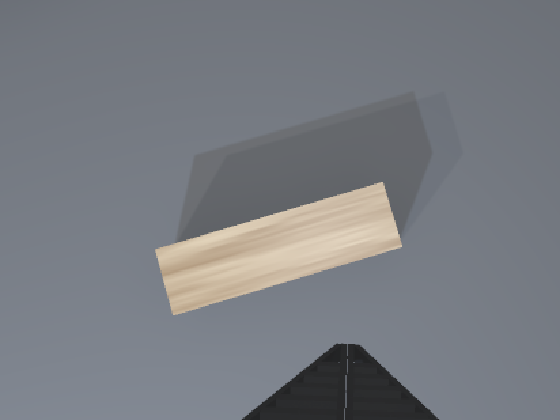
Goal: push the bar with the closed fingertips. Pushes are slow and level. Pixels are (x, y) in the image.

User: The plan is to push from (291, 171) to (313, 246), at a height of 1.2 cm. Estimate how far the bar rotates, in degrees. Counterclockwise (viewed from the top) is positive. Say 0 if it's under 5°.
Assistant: -24
